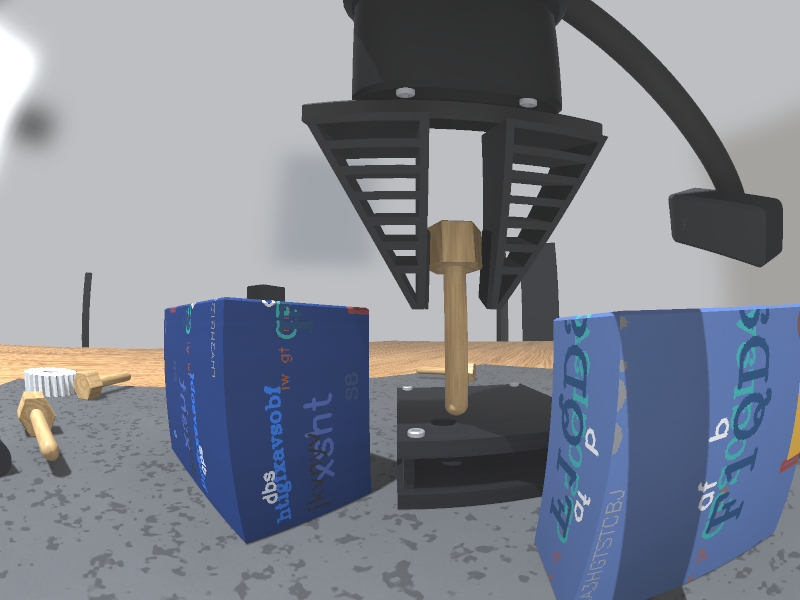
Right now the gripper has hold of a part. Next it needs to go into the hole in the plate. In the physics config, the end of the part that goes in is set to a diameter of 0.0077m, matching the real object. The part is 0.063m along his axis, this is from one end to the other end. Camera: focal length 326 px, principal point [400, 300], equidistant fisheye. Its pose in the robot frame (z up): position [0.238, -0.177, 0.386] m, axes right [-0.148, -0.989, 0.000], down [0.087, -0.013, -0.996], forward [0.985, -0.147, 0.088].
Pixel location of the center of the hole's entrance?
[443, 422]

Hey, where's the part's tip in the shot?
[456, 415]

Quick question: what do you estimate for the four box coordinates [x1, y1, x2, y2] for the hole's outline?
[431, 418, 455, 425]

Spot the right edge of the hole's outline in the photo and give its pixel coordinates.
[455, 422]

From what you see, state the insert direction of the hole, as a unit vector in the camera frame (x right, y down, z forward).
[0.00, 1.00, -0.09]

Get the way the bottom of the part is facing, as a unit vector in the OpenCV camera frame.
[0.00, 0.99, -0.16]

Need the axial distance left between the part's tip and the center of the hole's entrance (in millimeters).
2.4 mm

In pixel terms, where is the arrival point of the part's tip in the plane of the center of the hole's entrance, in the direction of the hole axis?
[456, 422]

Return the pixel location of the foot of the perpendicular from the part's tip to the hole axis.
[443, 415]

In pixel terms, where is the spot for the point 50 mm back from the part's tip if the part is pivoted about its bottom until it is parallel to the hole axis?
[456, 263]

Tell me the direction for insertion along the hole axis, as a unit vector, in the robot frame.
[0.00, 0.00, -1.00]

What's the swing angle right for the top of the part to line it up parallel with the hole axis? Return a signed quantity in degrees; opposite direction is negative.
1

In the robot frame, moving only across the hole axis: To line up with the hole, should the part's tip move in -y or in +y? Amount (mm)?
+y, 4.2 mm

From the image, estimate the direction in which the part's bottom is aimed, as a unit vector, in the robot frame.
[-0.07, 0.01, -1.00]

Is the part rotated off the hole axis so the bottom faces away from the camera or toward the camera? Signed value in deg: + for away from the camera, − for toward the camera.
-4

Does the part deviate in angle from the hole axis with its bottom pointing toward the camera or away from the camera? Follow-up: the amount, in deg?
Toward, 4°

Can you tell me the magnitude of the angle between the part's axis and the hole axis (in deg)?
4°

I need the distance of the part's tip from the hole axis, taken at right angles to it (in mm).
4.4 mm
